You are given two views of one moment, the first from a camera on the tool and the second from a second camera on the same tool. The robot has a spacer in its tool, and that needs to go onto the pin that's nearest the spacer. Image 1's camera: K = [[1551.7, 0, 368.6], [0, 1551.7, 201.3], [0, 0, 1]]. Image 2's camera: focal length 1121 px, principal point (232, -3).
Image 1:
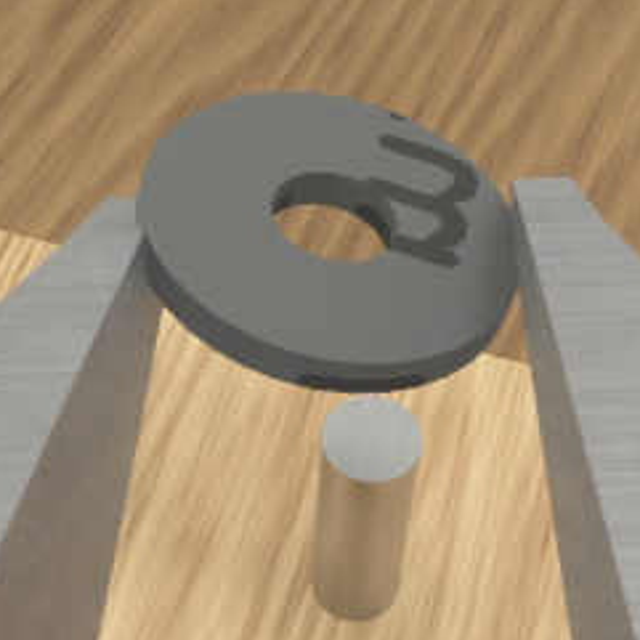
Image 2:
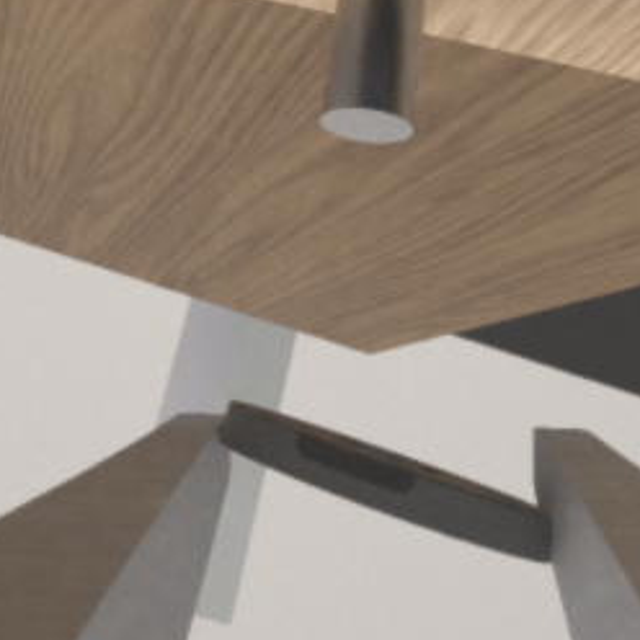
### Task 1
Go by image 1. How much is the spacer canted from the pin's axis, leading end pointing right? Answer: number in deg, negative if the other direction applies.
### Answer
-9
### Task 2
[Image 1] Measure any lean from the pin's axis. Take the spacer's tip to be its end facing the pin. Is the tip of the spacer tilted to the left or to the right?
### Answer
The tip is tilted to the left.
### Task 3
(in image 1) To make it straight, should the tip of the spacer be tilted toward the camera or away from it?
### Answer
The tip should be tilted 8° away from the camera.
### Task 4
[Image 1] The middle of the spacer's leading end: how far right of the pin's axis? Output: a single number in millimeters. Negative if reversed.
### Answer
-6.8
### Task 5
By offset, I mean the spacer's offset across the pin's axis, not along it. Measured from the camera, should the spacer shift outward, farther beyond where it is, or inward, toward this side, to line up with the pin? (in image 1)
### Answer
Outward
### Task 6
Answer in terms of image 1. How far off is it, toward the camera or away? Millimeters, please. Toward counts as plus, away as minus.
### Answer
+4.1 mm
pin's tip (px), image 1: (371, 437)
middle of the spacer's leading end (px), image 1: (325, 248)
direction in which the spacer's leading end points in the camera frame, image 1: [-0.23, 0.73, 0.64]
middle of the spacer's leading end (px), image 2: (391, 456)
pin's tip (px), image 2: (366, 126)
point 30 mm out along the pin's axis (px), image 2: (338, 363)
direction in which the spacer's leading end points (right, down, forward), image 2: [0.31, -0.90, 0.29]
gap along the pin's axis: 39.5 mm
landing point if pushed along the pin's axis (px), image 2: (422, 122)
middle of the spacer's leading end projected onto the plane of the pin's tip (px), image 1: (311, 462)
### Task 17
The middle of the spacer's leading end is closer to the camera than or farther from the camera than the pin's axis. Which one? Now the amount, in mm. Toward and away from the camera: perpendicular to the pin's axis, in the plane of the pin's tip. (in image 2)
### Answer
3.8 mm closer
